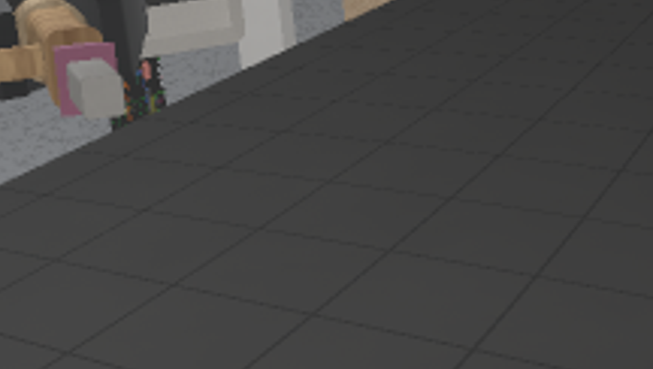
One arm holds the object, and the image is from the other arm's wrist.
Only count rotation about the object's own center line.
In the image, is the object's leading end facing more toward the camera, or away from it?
toward
